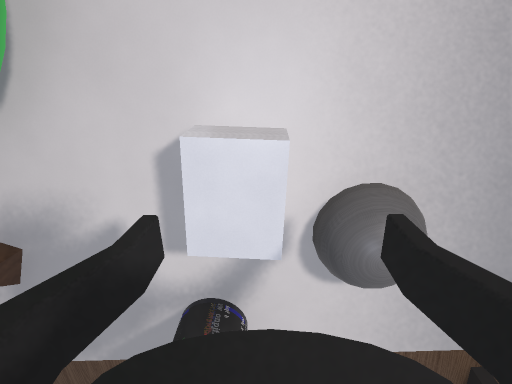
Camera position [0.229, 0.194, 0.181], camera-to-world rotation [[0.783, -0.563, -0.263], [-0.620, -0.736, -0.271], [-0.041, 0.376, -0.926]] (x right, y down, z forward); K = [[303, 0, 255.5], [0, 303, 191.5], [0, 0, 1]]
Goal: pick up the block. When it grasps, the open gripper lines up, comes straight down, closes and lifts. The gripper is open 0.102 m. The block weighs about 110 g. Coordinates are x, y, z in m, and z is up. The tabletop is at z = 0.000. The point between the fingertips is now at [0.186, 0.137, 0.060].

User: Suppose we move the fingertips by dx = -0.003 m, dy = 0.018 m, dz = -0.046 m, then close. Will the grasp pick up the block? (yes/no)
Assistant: yes

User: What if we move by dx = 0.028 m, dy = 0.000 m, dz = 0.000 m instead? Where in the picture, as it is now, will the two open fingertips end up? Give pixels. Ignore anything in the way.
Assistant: [205, 204] and [441, 203]

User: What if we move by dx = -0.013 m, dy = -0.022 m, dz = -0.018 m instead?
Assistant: [184, 260] and [371, 261]

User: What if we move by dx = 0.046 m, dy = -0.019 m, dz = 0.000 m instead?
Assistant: [265, 213] and [503, 212]
